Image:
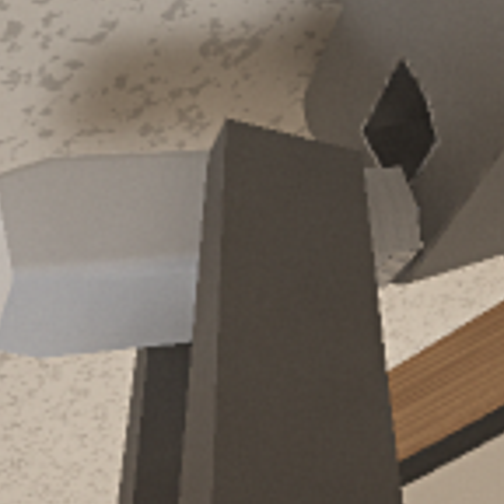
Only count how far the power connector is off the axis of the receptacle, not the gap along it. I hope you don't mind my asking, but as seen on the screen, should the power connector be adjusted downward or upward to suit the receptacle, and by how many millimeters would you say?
Upward, 12 mm

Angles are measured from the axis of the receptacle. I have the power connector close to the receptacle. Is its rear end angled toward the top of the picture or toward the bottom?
Top

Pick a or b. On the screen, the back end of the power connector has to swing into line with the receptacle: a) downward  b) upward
a

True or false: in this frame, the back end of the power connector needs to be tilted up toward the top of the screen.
False

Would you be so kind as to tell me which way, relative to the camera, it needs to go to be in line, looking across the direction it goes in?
Toward the camera

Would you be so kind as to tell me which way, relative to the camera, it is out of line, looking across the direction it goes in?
Away from the camera

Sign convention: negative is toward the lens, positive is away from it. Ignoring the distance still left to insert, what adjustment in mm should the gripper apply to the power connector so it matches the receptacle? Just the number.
-4

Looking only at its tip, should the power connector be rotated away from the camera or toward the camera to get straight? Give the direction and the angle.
Toward the camera, 3°

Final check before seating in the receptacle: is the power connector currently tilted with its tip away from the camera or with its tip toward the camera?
It is tilted with its tip 3° away from the camera.
